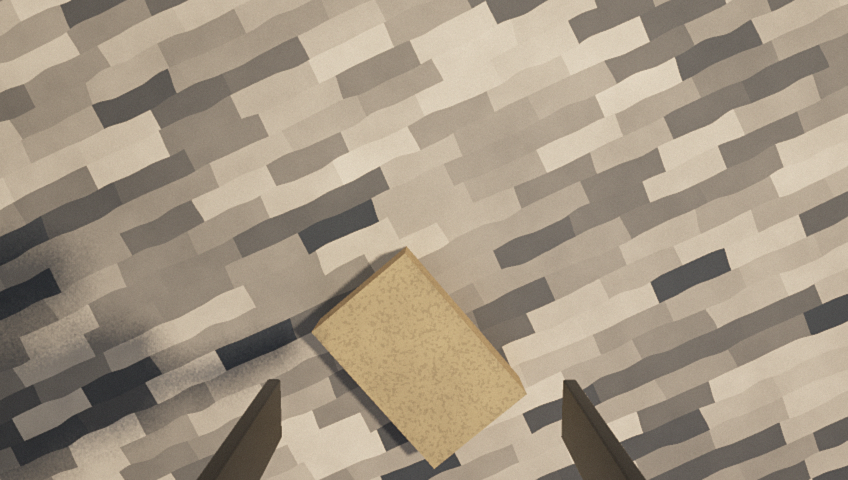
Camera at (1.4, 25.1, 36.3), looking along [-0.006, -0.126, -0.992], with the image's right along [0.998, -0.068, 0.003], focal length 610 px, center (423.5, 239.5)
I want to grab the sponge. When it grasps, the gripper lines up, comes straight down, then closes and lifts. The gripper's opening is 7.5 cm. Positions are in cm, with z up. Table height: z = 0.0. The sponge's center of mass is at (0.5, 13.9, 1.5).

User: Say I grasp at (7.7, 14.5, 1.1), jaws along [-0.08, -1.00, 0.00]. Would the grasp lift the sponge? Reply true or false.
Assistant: false
